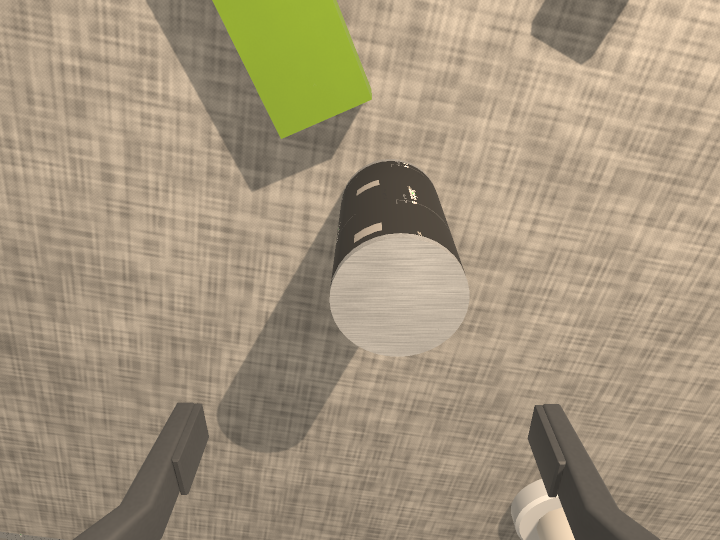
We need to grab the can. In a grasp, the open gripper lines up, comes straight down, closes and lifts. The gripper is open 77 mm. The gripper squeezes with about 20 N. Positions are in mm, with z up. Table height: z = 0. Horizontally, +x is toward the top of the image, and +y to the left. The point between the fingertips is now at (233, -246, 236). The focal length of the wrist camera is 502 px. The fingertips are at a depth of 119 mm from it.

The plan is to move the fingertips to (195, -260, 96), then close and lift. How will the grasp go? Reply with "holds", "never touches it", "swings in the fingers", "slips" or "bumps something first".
holds

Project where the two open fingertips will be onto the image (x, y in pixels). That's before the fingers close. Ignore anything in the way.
(319, 272) and (468, 273)

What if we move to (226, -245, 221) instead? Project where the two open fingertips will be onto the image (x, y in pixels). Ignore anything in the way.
(223, 396) and (508, 398)

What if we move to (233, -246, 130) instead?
(276, 234) and (459, 234)

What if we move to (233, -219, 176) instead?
(175, 290) and (400, 290)

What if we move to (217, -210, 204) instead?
(128, 379) and (375, 380)
